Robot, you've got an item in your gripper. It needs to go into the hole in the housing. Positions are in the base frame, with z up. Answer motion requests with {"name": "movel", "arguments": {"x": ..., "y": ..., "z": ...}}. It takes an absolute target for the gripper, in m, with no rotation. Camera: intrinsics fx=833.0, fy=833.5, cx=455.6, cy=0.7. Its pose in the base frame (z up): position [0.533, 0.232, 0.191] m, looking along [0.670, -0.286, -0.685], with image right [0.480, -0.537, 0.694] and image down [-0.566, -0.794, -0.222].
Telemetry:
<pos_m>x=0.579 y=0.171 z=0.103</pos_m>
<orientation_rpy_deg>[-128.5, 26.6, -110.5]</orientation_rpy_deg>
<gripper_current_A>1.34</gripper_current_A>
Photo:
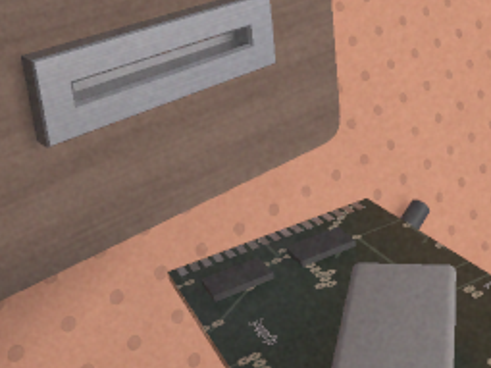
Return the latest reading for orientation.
[-128.5, 26.6, -110.5]
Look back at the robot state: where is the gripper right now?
x=0.579 y=0.171 z=0.103
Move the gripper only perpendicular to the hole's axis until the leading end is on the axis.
{"name": "movel", "arguments": {"x": 0.592, "y": 0.188, "z": 0.112}}
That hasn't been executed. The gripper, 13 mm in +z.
{"name": "movel", "arguments": {"x": 0.579, "y": 0.171, "z": 0.116}}
